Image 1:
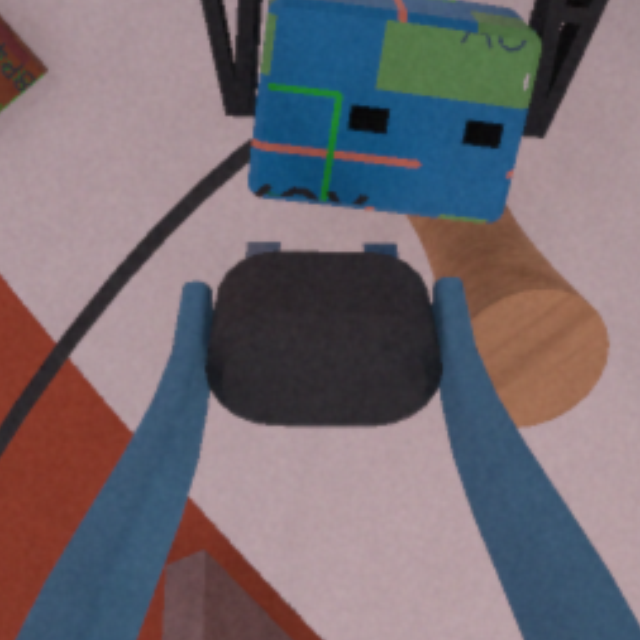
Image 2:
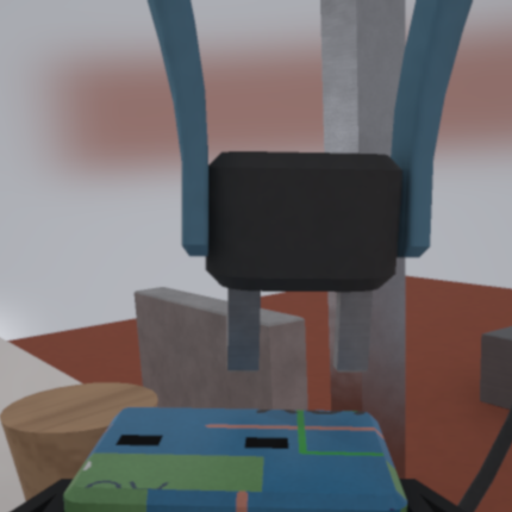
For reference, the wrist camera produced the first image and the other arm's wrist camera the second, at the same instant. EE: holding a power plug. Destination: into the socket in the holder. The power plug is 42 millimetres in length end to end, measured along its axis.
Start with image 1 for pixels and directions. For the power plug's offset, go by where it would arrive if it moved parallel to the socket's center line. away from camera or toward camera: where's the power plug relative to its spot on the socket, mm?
away from camera, 19 mm

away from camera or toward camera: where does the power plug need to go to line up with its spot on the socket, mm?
toward camera, 19 mm

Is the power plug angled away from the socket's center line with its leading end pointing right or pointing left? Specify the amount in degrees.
Right, 1°

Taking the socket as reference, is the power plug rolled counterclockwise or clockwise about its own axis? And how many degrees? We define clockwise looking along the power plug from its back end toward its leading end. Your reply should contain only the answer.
Counterclockwise, 7°

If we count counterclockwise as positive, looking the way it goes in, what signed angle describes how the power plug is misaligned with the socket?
7°

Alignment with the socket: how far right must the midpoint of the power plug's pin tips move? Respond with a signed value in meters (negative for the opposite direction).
0.024

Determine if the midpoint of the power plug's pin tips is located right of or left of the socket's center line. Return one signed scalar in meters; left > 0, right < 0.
0.024

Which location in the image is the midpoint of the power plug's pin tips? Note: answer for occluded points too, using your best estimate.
[321, 250]

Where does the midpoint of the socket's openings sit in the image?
[426, 126]

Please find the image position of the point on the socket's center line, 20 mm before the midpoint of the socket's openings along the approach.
[441, 168]

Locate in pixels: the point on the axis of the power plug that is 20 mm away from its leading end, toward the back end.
[322, 306]

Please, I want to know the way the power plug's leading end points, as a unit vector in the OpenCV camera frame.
[0.00, -0.48, 0.88]

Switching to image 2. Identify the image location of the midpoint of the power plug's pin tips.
[296, 370]

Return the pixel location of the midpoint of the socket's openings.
[202, 441]

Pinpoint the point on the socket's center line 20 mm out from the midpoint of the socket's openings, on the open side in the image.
[201, 328]

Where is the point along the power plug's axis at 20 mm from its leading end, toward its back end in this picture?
[300, 271]

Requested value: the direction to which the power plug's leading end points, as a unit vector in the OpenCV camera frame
[-0.02, 0.97, 0.24]

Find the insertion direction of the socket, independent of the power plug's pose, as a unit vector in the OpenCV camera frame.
[0.00, 0.97, 0.25]

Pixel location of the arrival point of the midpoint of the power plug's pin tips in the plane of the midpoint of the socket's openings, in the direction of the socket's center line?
[296, 397]

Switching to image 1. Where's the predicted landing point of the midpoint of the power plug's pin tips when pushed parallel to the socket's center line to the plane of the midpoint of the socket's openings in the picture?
[320, 236]
